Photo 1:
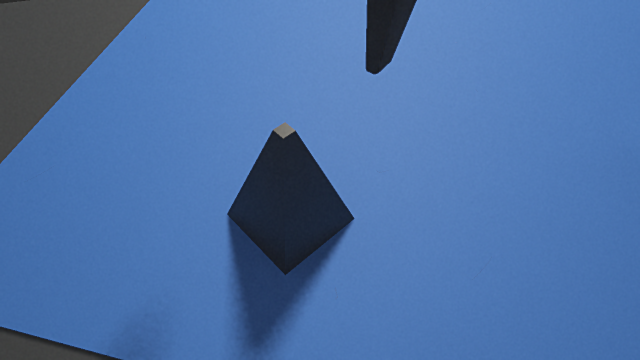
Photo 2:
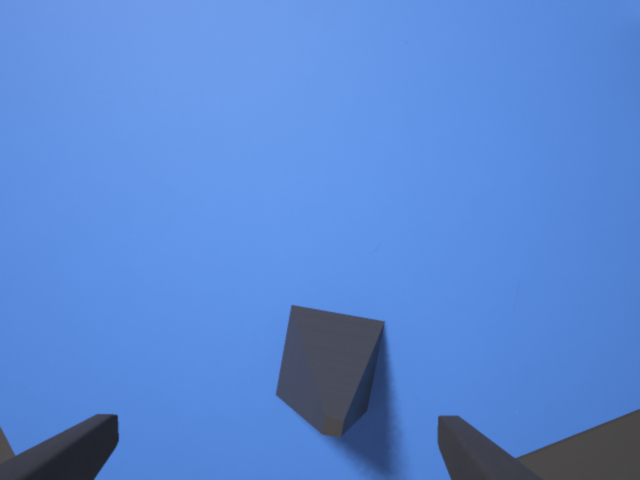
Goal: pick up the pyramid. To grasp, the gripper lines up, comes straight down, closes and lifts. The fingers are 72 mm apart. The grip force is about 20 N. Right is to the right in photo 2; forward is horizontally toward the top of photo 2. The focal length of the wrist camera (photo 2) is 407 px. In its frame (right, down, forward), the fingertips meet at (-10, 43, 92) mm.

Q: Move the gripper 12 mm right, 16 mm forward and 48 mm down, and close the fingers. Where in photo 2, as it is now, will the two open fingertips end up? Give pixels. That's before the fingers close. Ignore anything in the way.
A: (223, 305) and (434, 305)

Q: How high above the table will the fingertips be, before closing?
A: 35 mm

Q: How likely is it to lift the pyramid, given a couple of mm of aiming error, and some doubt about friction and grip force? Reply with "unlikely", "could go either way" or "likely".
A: unlikely
